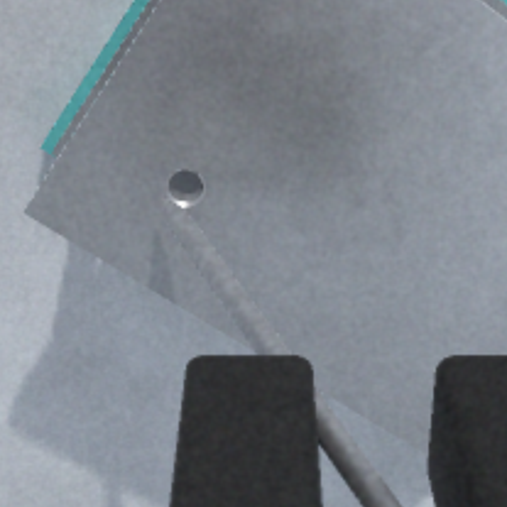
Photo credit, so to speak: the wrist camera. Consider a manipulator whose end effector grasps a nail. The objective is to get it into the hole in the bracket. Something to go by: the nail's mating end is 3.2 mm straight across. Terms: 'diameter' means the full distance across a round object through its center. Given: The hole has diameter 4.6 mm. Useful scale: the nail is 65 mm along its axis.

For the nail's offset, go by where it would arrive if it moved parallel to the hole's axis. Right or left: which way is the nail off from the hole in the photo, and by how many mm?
Left, 2.7 mm
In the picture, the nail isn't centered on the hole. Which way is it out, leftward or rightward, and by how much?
Leftward, 2.7 mm
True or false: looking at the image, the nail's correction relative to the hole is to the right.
True
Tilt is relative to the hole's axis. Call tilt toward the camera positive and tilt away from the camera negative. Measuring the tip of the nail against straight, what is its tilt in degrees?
+5.9°
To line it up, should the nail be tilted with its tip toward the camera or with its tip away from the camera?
Tilt it 5.9° with its tip away from the camera.
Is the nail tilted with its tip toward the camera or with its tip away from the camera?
It's tilted 5.9° with its tip toward the camera.
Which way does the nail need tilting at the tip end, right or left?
Right
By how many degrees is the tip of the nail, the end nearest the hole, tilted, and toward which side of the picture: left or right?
27.4° to the left
